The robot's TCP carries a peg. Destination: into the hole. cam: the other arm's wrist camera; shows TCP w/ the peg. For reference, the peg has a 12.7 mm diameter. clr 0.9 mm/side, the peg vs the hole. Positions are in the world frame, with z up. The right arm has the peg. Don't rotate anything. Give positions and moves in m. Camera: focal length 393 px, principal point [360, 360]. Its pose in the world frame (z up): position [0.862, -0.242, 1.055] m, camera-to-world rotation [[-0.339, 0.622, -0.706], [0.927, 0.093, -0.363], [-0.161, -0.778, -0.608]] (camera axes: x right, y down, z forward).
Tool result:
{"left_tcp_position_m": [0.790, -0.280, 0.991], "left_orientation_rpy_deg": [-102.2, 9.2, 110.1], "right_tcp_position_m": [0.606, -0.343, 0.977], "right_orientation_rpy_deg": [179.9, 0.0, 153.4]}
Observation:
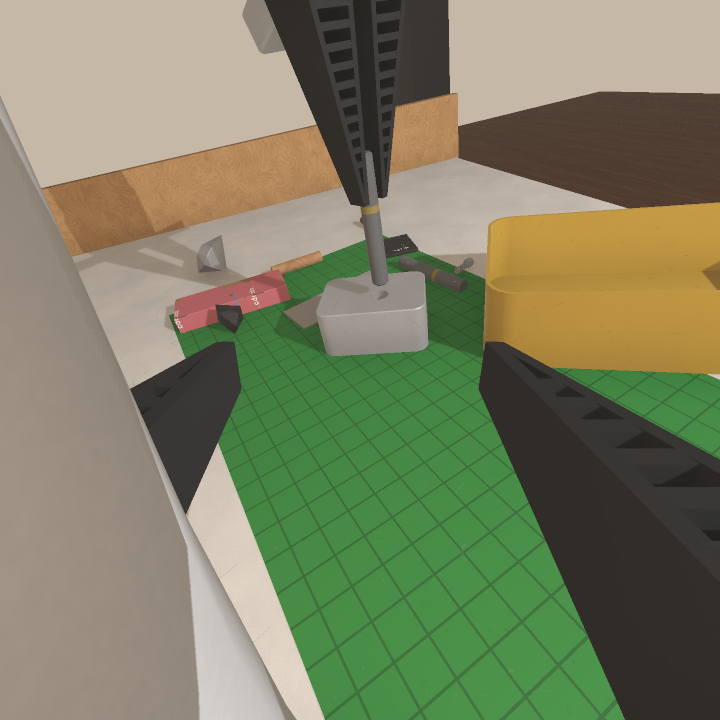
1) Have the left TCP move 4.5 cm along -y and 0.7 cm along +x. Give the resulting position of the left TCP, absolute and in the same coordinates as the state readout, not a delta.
[0.797, -0.325, 0.991]
